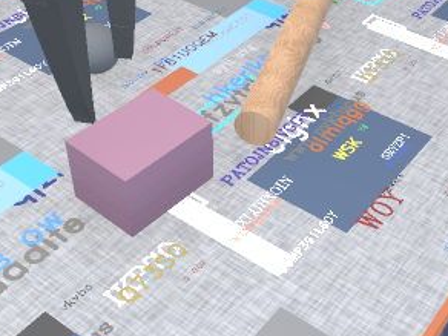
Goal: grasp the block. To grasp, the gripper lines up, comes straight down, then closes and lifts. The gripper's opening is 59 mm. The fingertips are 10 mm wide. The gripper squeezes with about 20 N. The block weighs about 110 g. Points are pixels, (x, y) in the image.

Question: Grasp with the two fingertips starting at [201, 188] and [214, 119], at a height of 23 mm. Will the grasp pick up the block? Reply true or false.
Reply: false
